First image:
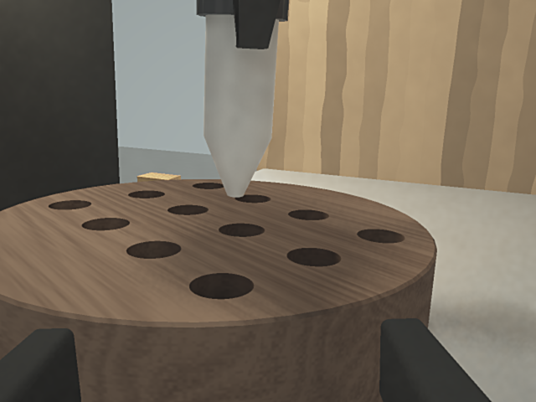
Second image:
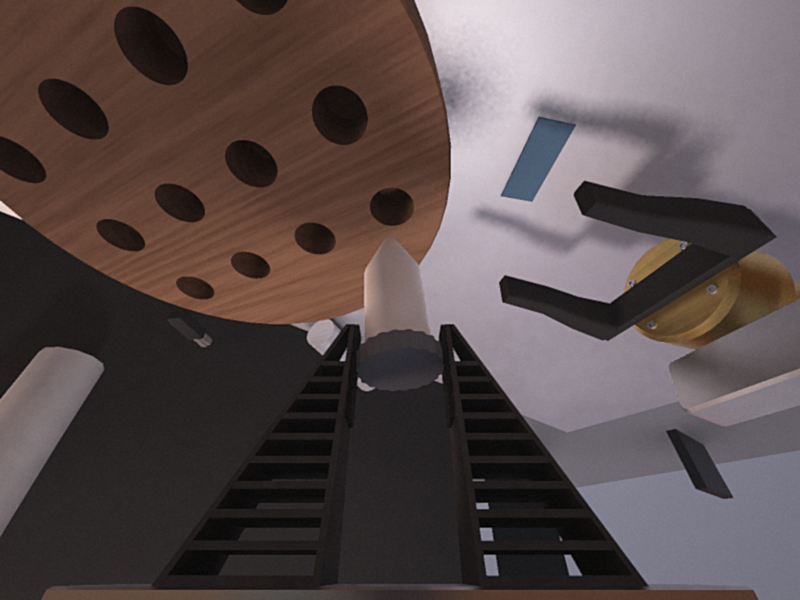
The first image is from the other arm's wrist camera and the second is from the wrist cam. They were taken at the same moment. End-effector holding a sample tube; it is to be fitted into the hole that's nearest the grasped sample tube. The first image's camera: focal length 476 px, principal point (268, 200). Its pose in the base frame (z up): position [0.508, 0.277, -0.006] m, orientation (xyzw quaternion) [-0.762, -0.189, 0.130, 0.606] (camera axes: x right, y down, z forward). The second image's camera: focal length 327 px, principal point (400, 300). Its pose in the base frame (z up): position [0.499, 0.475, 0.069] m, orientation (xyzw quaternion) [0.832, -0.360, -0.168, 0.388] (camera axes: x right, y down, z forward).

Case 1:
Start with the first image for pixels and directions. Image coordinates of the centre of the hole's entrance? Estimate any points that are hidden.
(221, 285)
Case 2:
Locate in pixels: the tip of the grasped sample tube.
(235, 194)
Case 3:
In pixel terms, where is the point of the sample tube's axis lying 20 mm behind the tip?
(237, 136)
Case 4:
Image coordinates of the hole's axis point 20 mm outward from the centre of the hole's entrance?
(222, 231)
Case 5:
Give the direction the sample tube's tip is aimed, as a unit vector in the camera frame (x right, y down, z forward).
[-0.06, 0.95, 0.30]
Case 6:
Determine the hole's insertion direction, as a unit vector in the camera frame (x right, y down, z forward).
[-0.03, 0.97, 0.23]
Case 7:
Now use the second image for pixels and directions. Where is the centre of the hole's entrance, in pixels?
(392, 207)
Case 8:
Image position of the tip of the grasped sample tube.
(390, 242)
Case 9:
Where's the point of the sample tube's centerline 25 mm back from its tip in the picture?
(393, 283)
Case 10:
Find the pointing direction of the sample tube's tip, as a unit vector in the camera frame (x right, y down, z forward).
[-0.07, -0.76, 0.65]
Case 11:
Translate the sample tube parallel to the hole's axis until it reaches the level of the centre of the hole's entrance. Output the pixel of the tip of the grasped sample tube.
(391, 200)
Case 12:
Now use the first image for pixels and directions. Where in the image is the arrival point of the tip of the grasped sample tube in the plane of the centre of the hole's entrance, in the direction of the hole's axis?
(234, 283)
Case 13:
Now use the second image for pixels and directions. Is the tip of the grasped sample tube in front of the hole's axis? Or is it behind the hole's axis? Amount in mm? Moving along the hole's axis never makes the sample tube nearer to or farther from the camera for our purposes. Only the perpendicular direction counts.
4.5 mm in front
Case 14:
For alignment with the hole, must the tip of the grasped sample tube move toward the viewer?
no
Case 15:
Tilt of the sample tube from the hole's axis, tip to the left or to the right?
left
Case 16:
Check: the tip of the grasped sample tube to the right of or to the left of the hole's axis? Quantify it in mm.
0.5 mm left
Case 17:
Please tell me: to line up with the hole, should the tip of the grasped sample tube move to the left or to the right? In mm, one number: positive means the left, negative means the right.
-0.5
